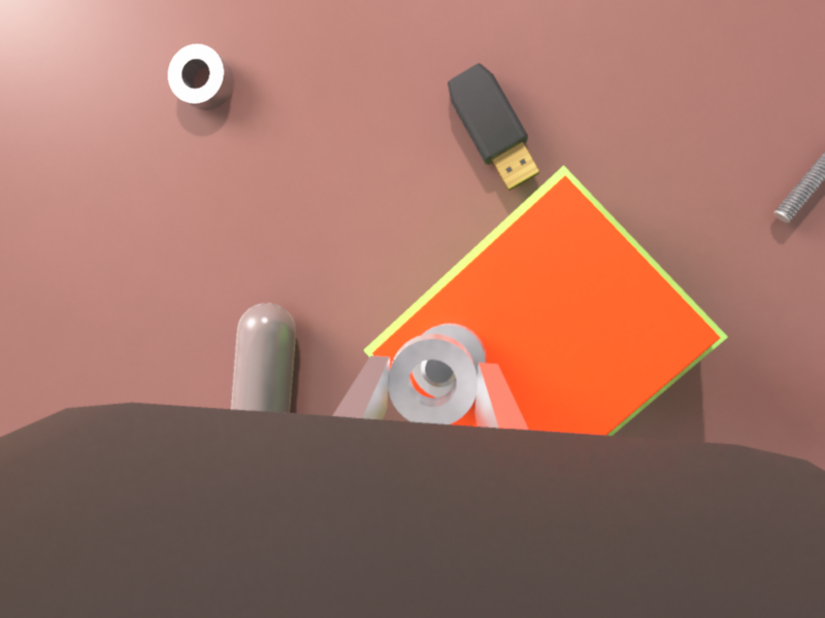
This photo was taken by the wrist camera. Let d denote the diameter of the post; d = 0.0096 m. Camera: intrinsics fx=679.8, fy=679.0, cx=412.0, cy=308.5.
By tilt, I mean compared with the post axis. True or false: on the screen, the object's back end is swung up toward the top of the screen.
False
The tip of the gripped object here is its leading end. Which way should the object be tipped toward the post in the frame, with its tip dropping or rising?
dropping
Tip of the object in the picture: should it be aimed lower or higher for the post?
lower
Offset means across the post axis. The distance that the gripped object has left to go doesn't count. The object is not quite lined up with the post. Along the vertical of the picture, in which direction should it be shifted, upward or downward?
Upward
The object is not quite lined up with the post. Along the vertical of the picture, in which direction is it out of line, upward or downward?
Downward
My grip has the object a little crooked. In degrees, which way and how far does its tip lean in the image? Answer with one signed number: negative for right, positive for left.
6.2°
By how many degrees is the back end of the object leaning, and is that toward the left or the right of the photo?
6.2°, toward the right.
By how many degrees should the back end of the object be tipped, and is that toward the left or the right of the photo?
6.2°, toward the left.
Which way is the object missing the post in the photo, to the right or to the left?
It's missing it to the left.
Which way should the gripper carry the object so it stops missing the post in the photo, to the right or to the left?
It should carry it to the right.
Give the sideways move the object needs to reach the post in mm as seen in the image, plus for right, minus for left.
+1.2 mm
